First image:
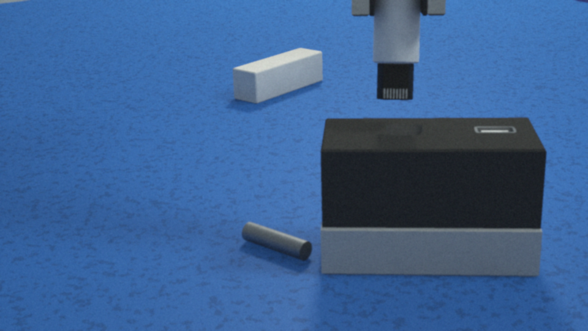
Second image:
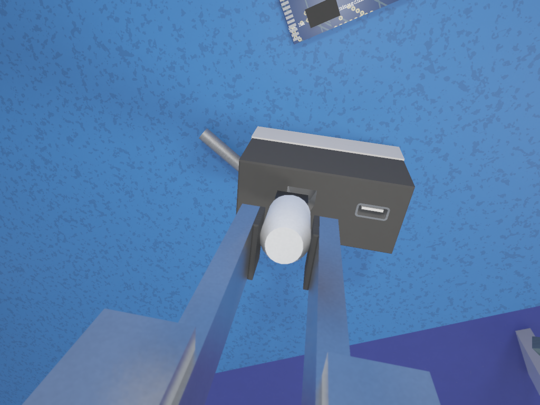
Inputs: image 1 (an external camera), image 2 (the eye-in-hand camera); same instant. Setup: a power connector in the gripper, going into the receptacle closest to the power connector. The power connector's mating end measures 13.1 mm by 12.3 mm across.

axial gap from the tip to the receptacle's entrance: 11 mm
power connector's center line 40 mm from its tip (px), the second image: (284, 241)
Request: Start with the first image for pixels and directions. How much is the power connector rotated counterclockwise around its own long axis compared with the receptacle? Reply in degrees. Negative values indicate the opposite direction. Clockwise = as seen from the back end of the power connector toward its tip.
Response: 0
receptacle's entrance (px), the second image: (300, 200)
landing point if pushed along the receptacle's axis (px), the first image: (394, 127)
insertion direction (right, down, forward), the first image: [0.03, 0.93, 0.36]
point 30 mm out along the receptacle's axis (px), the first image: (405, 49)
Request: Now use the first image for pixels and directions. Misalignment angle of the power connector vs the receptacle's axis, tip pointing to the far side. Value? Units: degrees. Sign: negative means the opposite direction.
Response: -14
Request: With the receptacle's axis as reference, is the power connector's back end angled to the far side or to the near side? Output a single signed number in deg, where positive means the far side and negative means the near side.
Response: +14
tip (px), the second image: (290, 206)
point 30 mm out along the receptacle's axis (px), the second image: (294, 238)
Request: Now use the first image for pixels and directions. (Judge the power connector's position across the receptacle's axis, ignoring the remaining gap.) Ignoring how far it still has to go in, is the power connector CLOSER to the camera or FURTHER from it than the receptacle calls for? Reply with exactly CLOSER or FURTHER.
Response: FURTHER
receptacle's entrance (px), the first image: (404, 130)
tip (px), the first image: (394, 99)
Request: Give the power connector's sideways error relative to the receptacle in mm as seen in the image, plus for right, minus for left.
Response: -4 mm
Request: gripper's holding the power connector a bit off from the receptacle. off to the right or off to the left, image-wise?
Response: to the left
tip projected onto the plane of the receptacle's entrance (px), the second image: (293, 194)
